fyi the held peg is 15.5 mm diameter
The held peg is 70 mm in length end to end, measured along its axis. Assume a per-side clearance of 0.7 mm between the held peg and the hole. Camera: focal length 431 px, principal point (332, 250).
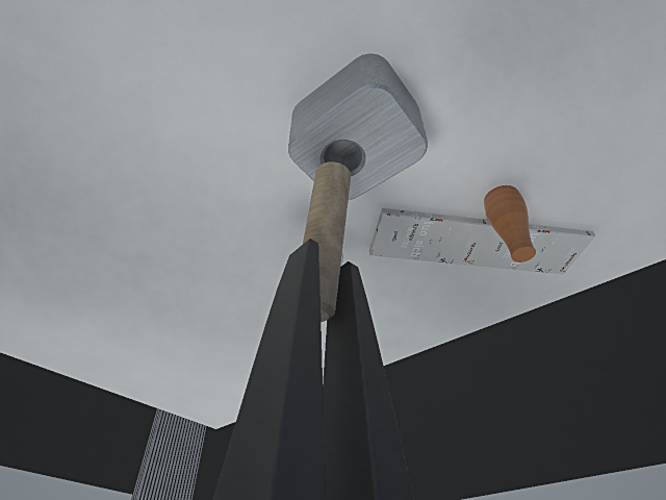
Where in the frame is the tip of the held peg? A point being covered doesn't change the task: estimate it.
(333, 171)
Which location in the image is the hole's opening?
(343, 159)
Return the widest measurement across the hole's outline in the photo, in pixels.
39 px
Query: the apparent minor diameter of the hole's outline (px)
32 px
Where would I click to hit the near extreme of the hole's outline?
(343, 142)
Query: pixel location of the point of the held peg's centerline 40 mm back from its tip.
(322, 245)
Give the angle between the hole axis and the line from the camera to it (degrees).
36 deg
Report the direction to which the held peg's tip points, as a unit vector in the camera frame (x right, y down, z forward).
[0.11, -0.82, 0.57]
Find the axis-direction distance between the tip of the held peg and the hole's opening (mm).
2.9 mm
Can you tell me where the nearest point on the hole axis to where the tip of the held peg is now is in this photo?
(343, 163)
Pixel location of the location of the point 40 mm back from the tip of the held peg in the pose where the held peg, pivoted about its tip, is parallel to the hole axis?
(333, 236)
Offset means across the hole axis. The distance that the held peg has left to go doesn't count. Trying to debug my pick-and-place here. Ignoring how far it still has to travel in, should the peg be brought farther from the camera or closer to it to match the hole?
Closer
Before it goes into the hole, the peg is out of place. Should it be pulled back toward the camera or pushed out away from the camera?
Pulled back
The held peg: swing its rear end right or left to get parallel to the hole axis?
right
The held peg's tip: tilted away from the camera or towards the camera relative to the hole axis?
towards
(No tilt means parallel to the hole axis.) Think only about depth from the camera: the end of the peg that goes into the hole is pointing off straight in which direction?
Toward the camera
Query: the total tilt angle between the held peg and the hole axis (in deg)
10 deg
